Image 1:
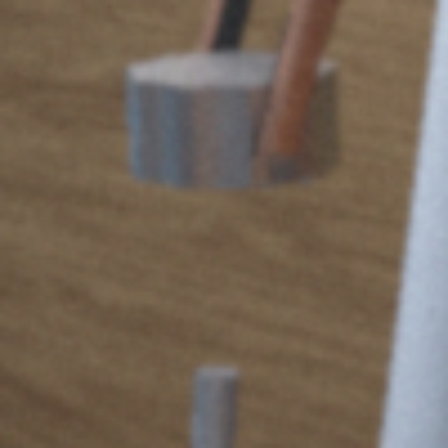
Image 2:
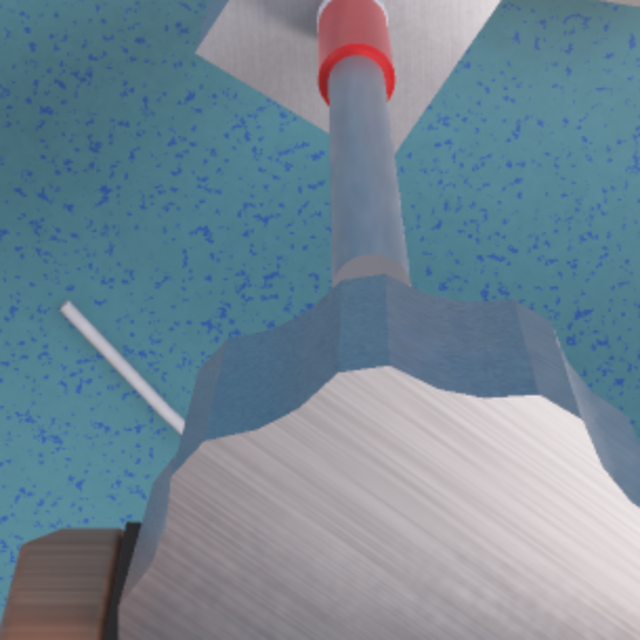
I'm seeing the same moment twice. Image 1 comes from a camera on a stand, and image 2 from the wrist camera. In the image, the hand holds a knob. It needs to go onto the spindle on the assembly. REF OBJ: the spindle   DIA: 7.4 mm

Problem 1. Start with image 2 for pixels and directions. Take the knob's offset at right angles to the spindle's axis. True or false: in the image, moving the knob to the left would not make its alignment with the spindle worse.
True
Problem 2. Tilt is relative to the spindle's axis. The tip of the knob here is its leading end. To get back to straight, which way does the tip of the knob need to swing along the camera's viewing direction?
Toward the camera
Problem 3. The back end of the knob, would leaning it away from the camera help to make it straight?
Yes
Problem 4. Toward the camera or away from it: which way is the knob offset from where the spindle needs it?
Away
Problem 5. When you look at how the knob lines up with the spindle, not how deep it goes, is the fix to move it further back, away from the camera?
No
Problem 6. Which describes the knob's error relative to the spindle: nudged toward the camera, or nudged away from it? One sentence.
It's nudged away from the camera.
